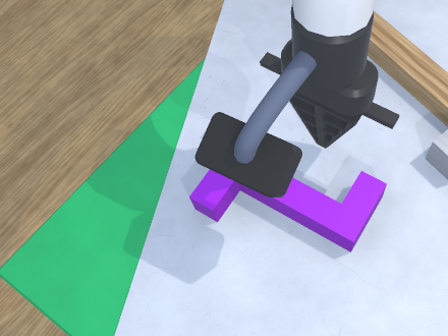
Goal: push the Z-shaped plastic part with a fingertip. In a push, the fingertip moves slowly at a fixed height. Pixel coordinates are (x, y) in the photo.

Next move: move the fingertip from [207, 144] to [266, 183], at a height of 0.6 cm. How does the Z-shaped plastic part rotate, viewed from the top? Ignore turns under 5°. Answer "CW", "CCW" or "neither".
neither
